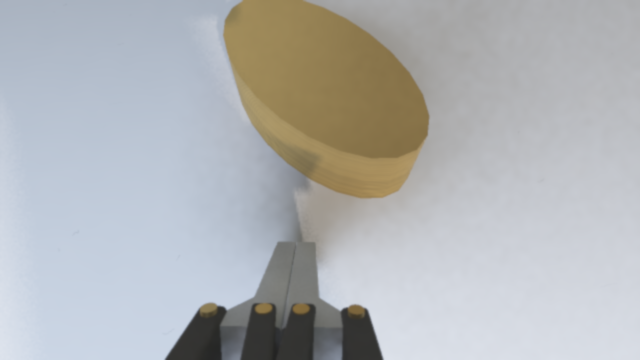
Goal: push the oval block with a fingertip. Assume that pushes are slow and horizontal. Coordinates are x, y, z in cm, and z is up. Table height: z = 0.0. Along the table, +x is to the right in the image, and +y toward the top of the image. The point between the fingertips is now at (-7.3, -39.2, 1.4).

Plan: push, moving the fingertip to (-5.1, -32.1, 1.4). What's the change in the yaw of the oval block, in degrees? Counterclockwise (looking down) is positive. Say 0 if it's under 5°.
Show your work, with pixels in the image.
The push goes from (296, 263) to (343, 133).
In the image, it goes mostly up.
The center of mass is at (317, 90). Projected to the push's height, it's at (317, 97).
The push's line passes right of the center of mass.
Pushing up, right of the center of mass, turns it counterclockwise.
Answer: 17
